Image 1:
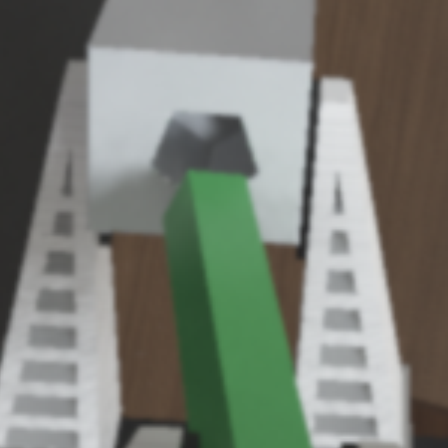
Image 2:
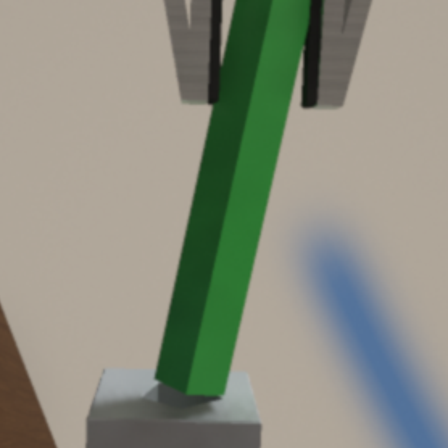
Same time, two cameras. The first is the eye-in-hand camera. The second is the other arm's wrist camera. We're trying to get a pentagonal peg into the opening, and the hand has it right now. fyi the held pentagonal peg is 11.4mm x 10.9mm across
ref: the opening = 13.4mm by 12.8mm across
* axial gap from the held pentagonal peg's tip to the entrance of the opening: 0.3 cm
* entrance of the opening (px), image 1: (204, 154)
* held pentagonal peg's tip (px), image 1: (210, 208)
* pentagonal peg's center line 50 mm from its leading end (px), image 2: (258, 73)
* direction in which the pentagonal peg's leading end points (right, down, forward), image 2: [-0.21, 0.97, 0.11]
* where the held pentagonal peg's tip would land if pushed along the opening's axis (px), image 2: (189, 404)
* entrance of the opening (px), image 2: (181, 393)

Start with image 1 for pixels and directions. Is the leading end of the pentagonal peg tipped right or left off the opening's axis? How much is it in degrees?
left, 10 deg
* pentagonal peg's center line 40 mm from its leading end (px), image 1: (249, 412)

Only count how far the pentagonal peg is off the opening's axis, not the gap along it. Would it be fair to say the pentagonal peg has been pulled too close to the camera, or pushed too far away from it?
pushed

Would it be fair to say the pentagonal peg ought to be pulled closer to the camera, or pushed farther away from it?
pulled
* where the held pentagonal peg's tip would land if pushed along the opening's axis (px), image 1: (213, 193)

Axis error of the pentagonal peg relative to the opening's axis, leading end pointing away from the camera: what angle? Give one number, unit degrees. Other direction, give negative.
+3

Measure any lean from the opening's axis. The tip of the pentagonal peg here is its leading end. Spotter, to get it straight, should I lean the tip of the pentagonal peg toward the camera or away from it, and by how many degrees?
Toward the camera, 3°
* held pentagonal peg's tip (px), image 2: (190, 384)
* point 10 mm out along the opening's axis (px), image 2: (183, 335)

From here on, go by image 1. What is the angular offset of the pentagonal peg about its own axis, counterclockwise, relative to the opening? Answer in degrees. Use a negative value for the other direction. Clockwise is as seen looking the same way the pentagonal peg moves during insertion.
-7

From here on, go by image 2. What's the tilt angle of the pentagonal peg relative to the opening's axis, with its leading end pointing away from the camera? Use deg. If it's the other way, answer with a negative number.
-2
